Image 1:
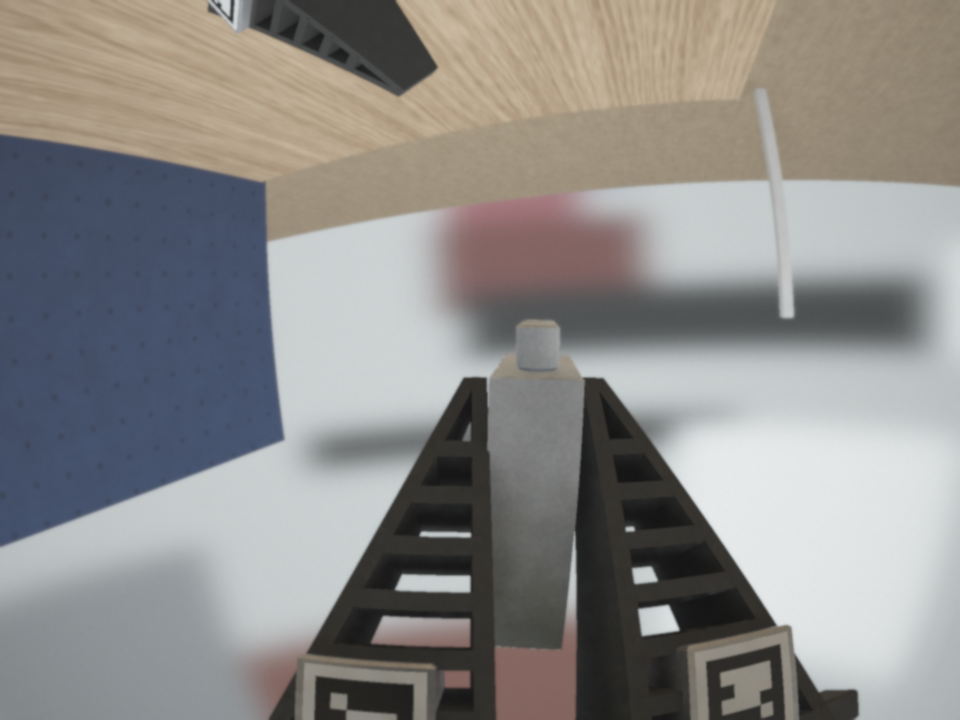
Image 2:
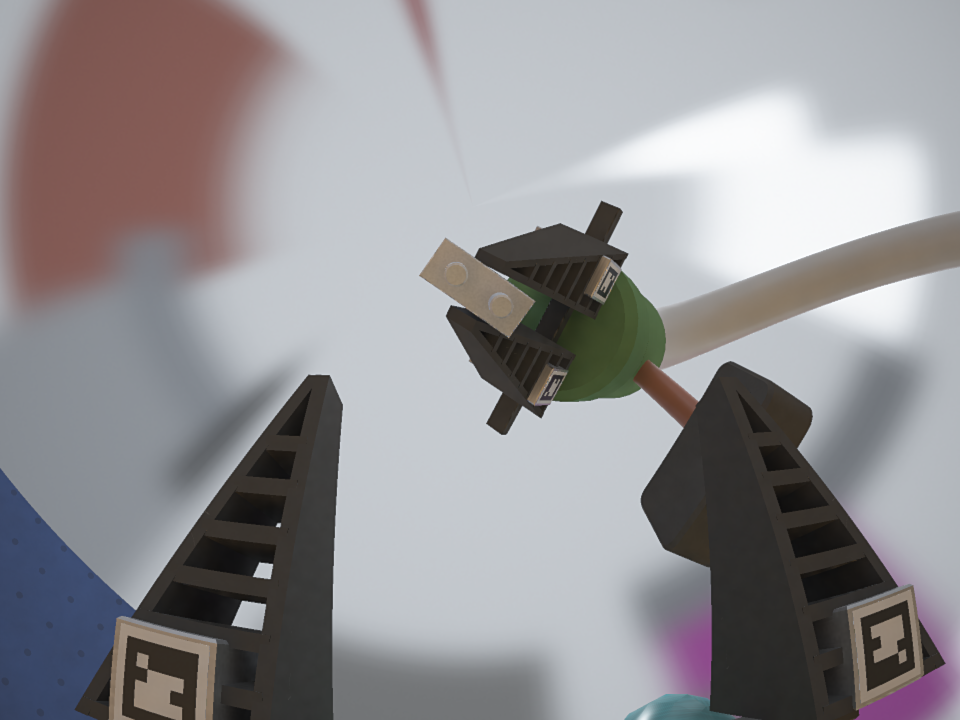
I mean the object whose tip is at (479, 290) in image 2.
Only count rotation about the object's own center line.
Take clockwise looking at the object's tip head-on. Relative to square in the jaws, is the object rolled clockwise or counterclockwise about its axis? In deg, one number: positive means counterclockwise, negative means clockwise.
-9

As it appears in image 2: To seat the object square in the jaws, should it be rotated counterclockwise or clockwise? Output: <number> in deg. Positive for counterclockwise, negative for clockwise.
+9

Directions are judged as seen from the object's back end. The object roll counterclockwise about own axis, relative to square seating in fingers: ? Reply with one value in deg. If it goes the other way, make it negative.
+9

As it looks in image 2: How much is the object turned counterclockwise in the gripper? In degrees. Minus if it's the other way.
-9
